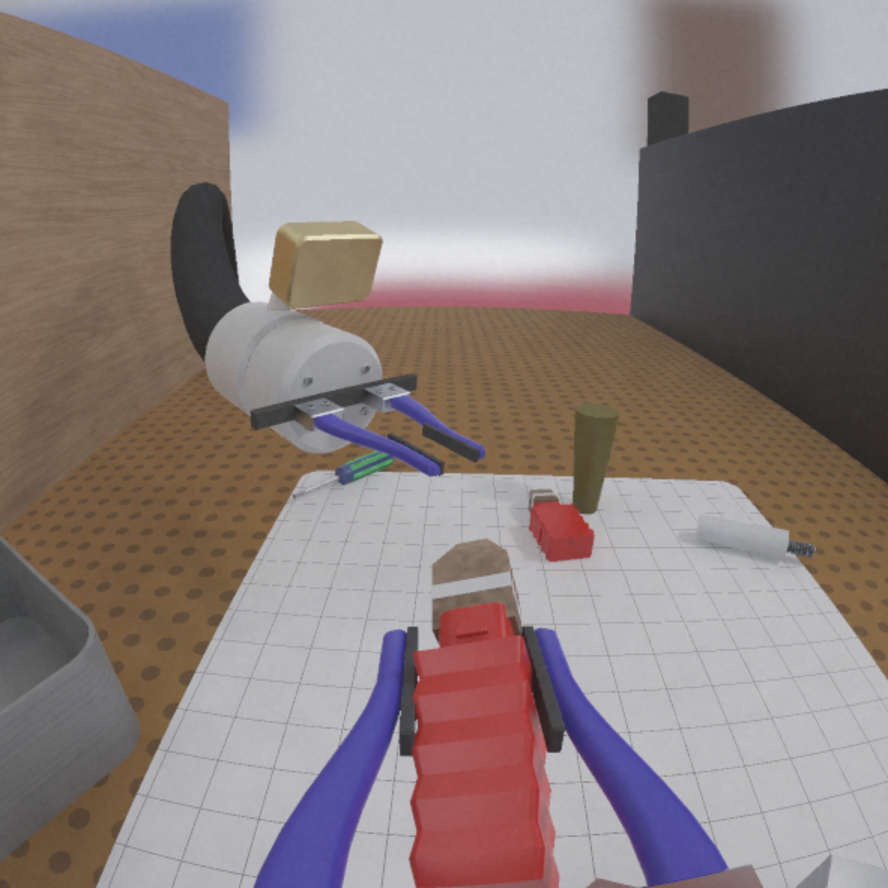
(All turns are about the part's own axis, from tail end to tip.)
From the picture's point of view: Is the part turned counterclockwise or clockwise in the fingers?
Counterclockwise
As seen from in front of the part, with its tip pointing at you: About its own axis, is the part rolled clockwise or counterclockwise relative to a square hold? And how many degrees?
Clockwise, 15 deg
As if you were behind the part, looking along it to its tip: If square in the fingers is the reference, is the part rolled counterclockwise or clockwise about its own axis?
Counterclockwise
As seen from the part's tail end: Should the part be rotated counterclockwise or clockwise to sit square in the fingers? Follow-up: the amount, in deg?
Clockwise, 15 deg
